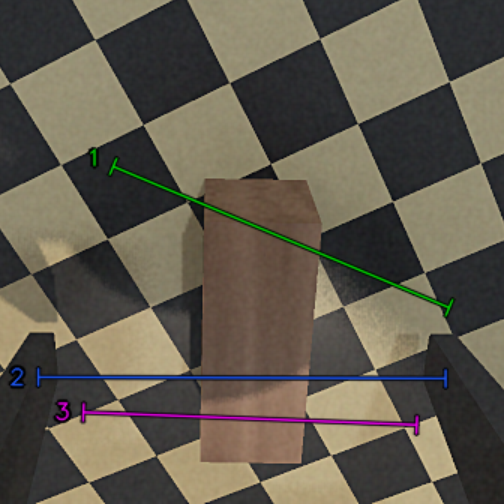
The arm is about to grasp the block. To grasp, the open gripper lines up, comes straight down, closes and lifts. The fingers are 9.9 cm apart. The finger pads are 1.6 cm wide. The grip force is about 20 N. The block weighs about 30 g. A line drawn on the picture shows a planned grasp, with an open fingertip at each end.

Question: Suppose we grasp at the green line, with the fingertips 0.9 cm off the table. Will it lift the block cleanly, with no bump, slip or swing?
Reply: Yes.
